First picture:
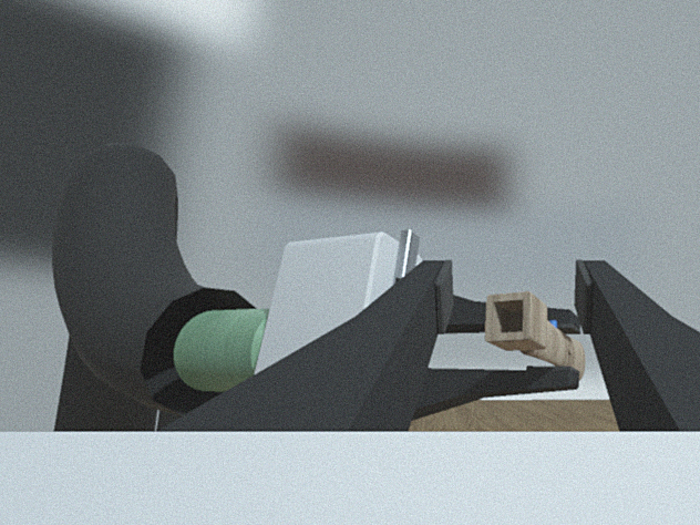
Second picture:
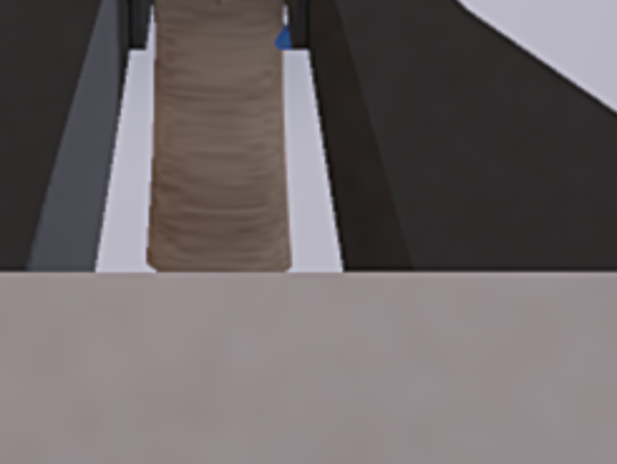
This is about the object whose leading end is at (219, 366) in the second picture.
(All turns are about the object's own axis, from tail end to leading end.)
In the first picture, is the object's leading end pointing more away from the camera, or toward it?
Toward

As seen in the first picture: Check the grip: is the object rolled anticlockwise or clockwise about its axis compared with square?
Anticlockwise
